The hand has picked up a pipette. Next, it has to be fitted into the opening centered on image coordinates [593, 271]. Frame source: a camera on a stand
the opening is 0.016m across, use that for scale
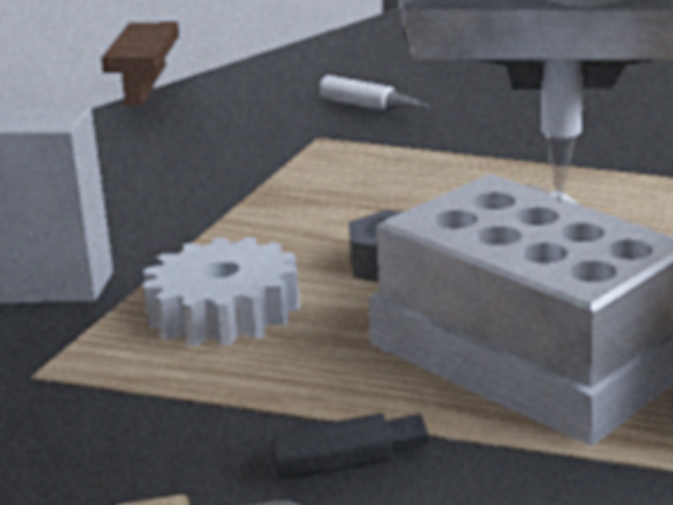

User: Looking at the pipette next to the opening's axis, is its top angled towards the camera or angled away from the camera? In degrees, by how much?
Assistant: 0°
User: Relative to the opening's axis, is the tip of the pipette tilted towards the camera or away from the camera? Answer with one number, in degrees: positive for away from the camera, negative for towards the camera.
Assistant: 0
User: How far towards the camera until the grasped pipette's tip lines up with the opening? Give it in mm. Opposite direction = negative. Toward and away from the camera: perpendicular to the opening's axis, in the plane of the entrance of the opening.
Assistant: -2.3
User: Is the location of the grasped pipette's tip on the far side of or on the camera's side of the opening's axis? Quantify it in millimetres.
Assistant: 2.3 mm to the camera's side
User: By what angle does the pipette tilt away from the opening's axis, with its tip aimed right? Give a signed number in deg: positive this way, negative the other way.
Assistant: -1
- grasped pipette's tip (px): [559, 201]
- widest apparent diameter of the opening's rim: 48 px
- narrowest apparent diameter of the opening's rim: 23 px
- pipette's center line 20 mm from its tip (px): [560, 143]
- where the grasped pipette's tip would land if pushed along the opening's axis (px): [558, 274]
